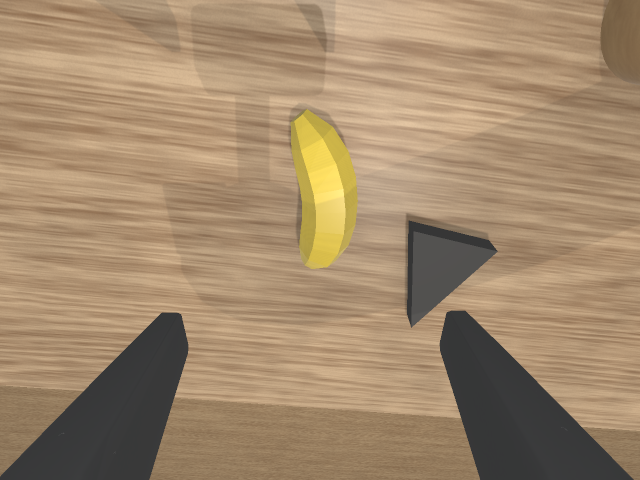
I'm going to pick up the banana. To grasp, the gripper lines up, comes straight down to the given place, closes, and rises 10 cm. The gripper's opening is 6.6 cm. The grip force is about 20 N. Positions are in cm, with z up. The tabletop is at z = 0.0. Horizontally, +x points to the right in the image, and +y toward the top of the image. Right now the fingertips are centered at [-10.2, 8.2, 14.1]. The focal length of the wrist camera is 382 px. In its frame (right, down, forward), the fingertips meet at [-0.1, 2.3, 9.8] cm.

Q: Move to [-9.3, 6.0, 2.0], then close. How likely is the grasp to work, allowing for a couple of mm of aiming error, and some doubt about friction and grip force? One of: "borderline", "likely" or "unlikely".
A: borderline
